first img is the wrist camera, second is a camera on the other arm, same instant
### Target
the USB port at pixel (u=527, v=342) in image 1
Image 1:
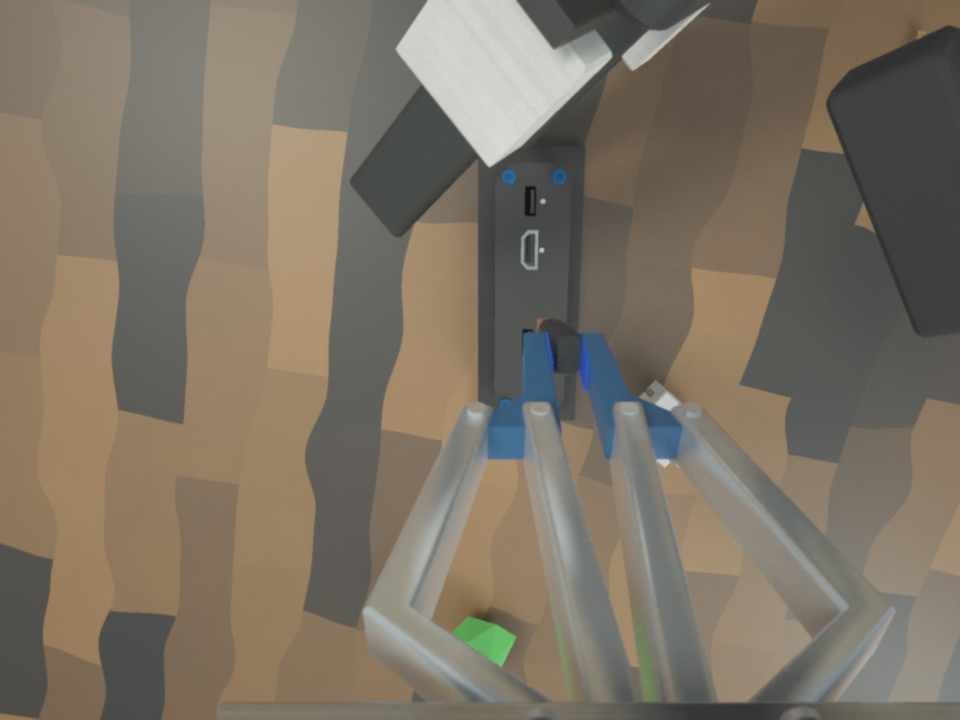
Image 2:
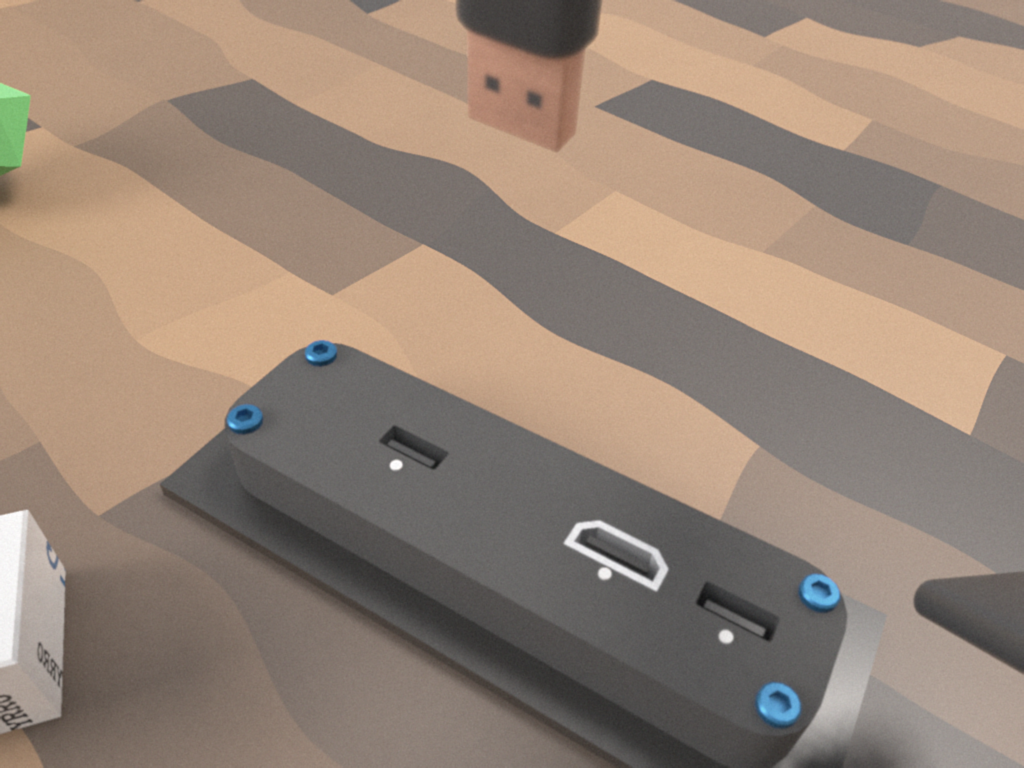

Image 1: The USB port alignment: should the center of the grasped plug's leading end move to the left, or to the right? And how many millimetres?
0.0 mm
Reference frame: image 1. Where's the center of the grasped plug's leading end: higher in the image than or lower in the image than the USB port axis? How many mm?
higher, 18.5 mm
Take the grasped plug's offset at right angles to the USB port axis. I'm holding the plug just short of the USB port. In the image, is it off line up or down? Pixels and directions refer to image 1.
up
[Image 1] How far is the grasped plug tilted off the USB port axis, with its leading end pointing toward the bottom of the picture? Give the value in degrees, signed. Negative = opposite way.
3
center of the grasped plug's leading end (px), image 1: (543, 335)
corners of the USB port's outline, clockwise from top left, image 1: (522, 328), (533, 328), (532, 355), (521, 355)
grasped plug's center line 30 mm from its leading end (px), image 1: (564, 351)
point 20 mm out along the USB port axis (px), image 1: (531, 353)
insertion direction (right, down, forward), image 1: [0.00, -0.25, 0.97]
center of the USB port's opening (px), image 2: (413, 447)
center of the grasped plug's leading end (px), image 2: (521, 126)
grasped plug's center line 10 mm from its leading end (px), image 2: (525, 45)
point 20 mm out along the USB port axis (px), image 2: (408, 368)
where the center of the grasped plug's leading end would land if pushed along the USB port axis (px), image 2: (500, 491)
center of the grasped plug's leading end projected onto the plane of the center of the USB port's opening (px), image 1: (528, 301)
